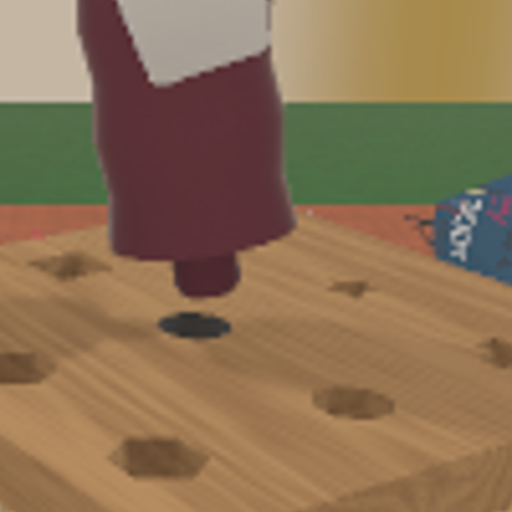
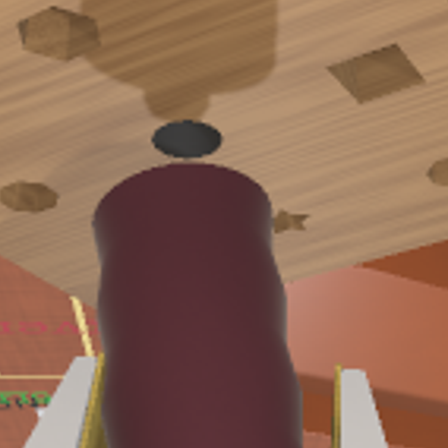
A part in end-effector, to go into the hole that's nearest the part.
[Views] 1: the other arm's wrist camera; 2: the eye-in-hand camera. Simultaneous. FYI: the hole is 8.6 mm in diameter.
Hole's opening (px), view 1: (194, 325)
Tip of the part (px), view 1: (208, 290)
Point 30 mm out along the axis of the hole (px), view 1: (209, 71)
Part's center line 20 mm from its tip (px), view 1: (186, 119)
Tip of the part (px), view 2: (178, 179)
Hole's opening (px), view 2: (187, 140)
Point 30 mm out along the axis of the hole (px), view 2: (187, 370)
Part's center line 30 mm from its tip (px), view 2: (200, 395)
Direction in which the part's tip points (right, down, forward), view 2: [-0.13, -0.81, 0.58]
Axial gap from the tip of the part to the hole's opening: 5 mm
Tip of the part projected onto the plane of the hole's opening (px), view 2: (178, 145)
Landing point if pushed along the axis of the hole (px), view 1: (206, 329)

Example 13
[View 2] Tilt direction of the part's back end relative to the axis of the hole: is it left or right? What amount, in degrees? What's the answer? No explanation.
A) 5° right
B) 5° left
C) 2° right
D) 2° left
A

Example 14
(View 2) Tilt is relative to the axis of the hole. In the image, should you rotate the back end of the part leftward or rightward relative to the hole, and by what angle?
Leftward, 5°

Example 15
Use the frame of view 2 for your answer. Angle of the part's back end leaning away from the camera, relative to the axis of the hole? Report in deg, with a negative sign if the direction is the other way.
-10

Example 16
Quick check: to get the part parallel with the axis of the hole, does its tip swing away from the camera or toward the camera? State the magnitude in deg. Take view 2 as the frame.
Toward, 10°

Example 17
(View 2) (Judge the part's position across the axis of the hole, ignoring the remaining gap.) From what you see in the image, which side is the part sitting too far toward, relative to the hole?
The left

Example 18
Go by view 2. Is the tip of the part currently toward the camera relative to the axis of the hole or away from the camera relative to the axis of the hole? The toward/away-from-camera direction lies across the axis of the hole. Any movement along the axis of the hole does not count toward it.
Away

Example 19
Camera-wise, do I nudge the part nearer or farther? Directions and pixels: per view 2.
nearer

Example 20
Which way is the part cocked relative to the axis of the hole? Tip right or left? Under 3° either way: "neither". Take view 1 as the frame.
Right

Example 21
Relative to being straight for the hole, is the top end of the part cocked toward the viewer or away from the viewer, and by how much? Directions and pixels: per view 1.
Away from the viewer, 4°
